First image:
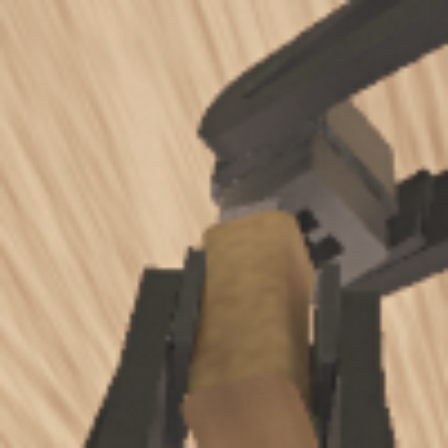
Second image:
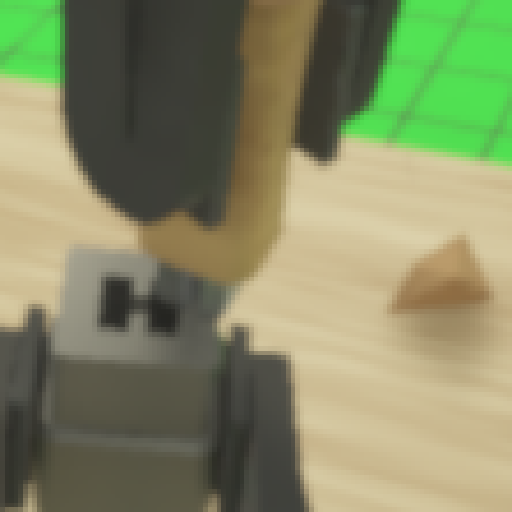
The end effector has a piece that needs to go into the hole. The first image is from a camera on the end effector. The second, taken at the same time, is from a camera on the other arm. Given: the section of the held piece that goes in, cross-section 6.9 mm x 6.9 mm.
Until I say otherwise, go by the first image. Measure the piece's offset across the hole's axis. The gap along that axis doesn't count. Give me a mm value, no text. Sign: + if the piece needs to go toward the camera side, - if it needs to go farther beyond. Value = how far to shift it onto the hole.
-3.2
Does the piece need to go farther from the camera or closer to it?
Farther from the camera, by 3.2 mm.
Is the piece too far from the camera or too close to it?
Too close to the camera, by 3.2 mm.
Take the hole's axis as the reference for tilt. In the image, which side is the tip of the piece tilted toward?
Left
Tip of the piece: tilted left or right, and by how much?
Left by 2°
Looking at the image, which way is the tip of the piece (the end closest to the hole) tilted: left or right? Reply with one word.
left
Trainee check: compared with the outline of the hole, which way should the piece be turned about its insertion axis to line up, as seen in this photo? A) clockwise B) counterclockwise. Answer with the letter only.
B
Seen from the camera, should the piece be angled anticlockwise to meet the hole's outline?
Yes
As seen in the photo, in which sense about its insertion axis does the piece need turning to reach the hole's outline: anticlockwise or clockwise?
anticlockwise
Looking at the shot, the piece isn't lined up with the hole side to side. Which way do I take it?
Right
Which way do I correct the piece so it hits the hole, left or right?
right
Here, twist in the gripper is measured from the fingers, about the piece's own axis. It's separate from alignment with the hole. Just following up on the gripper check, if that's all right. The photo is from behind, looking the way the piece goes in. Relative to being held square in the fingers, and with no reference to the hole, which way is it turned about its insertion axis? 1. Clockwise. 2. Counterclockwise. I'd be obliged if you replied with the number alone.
2
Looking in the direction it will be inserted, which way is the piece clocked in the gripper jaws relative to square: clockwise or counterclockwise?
Counterclockwise
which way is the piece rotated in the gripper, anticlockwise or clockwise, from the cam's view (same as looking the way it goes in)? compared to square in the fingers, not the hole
anticlockwise
